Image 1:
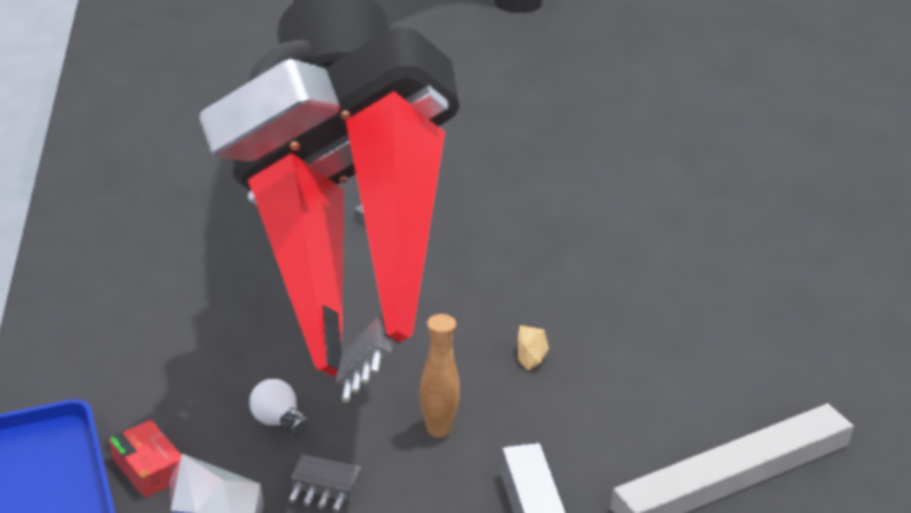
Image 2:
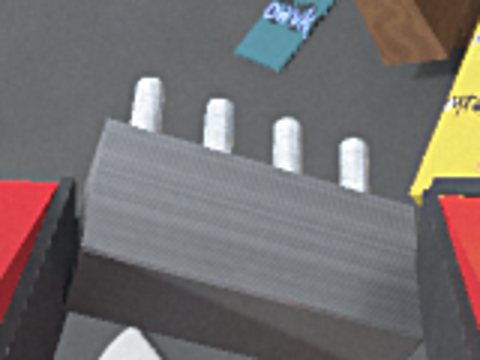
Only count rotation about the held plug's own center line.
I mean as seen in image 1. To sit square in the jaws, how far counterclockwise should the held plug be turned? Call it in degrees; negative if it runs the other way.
-17.9
